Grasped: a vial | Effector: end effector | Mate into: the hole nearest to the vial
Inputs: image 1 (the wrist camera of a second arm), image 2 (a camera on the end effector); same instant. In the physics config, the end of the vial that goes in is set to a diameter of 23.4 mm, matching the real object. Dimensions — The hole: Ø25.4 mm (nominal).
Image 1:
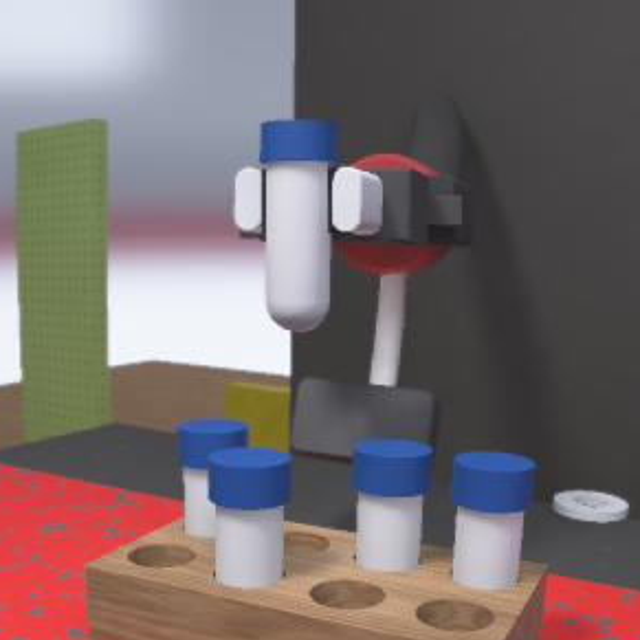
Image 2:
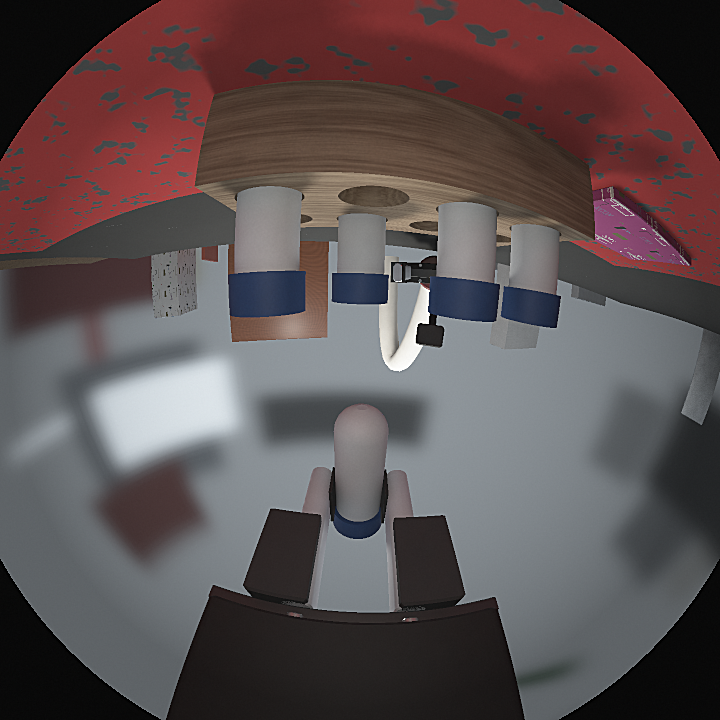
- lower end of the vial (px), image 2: (362,407)
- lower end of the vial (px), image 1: (296,331)
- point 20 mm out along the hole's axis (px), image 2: (372,250)
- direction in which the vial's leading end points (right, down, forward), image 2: [0.03, -0.95, -0.31]
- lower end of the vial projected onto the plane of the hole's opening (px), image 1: (293,542)
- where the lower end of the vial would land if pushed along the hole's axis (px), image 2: (369,196)
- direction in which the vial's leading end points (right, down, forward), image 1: [-0.01, 0.96, 0.27]
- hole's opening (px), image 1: (296,543)
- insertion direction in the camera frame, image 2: [0.03, -0.95, -0.31]
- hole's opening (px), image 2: (373,197)
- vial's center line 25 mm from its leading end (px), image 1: (297,263)

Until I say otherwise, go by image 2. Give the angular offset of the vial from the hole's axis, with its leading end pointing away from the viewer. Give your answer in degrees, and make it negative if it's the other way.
0.0

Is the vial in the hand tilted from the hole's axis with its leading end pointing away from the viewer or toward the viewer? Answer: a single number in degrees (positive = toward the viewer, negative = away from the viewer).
0.0
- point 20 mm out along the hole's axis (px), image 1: (297,493)
